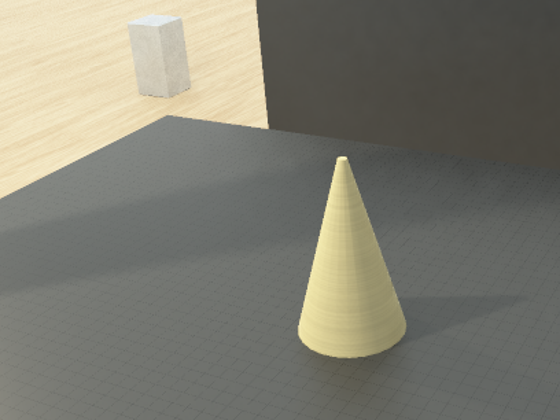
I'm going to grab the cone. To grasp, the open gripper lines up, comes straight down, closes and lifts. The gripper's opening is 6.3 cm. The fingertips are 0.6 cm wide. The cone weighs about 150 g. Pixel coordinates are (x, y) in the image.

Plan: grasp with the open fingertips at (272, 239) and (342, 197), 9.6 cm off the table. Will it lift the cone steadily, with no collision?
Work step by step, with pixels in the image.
Way in: a finger hits the cone at (344, 160).
Answer: No.
